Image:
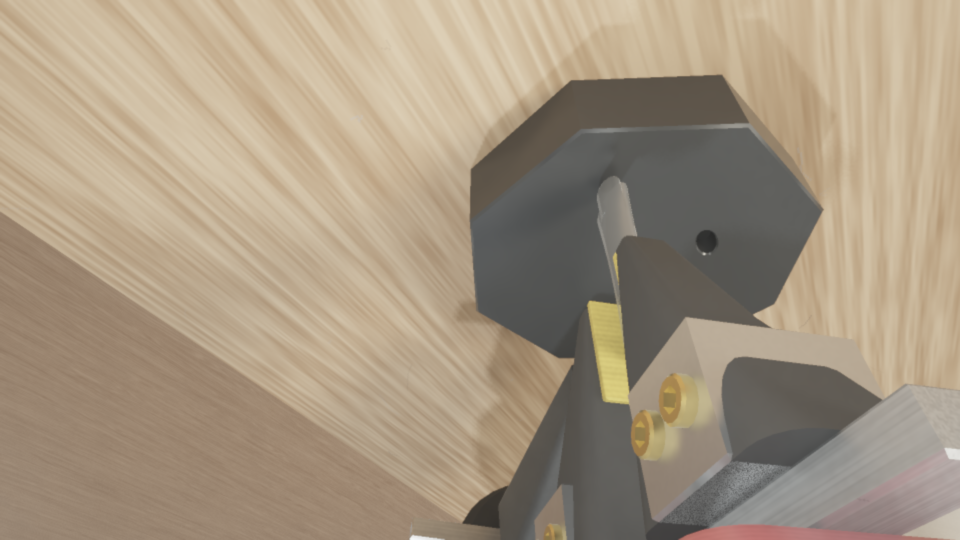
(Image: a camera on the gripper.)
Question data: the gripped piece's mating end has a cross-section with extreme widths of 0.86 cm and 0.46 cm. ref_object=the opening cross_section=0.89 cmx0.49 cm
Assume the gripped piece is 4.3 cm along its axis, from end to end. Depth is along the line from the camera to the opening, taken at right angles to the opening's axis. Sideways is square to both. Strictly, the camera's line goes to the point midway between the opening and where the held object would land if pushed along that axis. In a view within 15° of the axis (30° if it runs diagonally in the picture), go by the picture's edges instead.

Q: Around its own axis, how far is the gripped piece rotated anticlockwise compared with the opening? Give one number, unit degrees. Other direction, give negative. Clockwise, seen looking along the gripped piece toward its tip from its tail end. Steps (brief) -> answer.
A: Across its tip, its midline runs from x=599, y=188 to x=617, y=191
Matched to the opening, that would run from x=599, y=193 to x=617, y=187
So it's rolled about 36° clockwise
So: -36
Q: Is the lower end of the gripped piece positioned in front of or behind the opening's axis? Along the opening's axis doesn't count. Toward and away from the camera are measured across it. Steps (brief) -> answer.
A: Tip at x=608, y=190, opening at x=706, y=242
Gap along the axis ≈ 2.3 mm
Pushed straight in, it lands at x=606, y=183
Its miss has a component of 85.9 px toward the viewer
Scale that way ≈ 2.94 px/mm
Offset = 85.9 / 2.94 = 29.2 mm
So: In front
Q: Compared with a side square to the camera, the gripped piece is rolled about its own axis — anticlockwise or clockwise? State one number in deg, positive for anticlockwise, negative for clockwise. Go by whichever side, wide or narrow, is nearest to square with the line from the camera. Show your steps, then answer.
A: Across its tip, its midline runs from x=599, y=188 to x=617, y=191
Square to the camera, that would run from x=598, y=192 to x=617, y=187
So it's rolled about 31° clockwise
So: -31
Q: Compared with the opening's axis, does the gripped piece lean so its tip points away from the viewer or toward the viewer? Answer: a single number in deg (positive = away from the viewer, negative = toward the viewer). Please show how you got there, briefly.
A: Tip at x=608, y=190
10 mm back along its center line: x=615, y=219
If it were straight, that would be at x=615, y=219
The difference has a component of 0.0 px away from the viewer
At about 3.35 px/mm, that's 0.0 / 3.35 = 0.0 mm
Its tail end leans asin(0.0 / 10) = 0° that way
So: 0
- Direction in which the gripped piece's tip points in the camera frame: [0.00, -0.73, 0.68]
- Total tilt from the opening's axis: 0°
